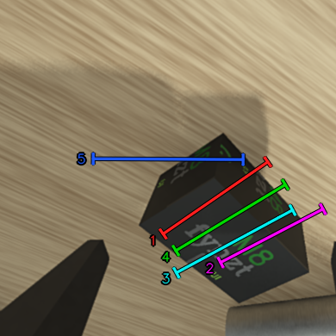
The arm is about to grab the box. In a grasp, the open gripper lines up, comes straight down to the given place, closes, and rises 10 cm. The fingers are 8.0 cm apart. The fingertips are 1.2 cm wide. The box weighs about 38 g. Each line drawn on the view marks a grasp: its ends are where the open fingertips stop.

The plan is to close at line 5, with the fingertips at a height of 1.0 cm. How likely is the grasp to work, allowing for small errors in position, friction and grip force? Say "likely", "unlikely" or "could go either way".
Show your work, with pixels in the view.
Open fingertips: [93, 158] and [243, 159]
Way in: a finger hits the box at [241, 205].
Answer: unlikely
